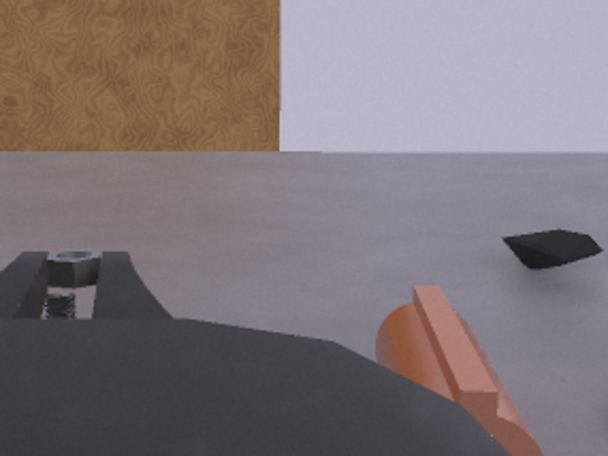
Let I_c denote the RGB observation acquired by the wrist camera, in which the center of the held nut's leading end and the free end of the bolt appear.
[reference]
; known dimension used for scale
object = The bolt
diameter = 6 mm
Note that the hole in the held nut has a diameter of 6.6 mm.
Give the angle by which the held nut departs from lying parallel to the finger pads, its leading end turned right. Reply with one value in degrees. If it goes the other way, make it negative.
2.8

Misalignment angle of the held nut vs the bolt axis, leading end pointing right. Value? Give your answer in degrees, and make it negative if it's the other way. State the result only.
2.2

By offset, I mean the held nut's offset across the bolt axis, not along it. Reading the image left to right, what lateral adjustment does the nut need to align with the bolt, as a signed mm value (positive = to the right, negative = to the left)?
-2.9 mm

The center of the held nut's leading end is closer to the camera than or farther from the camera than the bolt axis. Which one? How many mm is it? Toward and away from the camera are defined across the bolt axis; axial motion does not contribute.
1.9 mm closer

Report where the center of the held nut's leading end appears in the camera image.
[75, 282]

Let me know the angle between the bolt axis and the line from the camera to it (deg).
75.2

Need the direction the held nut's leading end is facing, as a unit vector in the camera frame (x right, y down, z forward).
[0.05, 0.99, 0.12]

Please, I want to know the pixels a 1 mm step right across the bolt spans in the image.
5.4

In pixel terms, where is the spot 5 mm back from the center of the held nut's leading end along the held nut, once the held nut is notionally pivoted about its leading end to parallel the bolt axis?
[74, 255]

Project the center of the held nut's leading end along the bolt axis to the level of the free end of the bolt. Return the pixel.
[75, 293]

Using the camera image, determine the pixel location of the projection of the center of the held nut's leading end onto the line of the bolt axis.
[59, 280]
